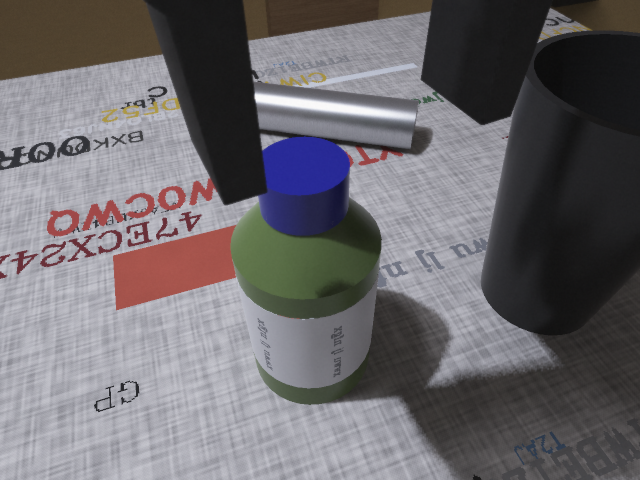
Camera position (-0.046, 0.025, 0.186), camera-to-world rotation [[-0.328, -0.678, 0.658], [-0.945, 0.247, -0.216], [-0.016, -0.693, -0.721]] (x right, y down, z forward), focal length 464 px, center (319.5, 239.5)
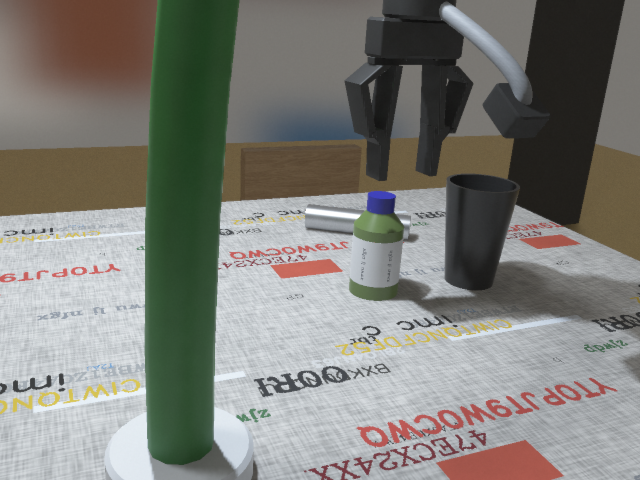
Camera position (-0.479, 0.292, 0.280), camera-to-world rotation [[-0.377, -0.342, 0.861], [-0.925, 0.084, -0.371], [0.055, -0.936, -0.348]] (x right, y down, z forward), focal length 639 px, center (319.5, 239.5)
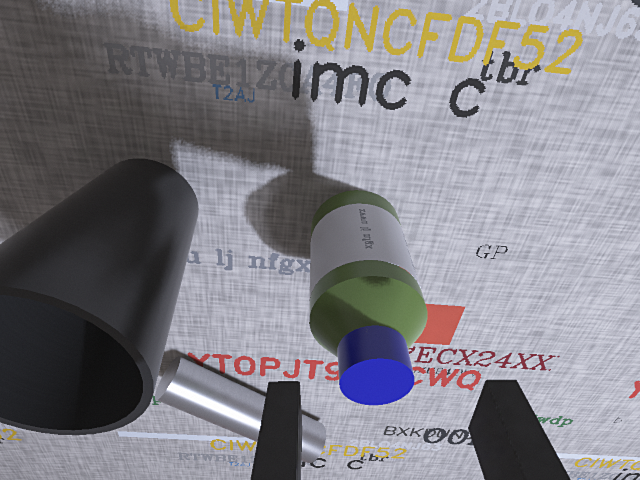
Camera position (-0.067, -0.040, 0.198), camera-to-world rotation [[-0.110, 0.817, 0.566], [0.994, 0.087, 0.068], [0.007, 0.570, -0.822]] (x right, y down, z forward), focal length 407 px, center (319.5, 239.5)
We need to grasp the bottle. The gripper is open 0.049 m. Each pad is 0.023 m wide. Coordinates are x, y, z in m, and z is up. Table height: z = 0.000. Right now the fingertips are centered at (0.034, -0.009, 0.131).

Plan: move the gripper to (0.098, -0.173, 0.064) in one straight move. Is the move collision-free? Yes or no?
No

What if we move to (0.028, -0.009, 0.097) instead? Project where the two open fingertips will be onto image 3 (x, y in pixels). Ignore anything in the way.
(305, 306) and (449, 305)
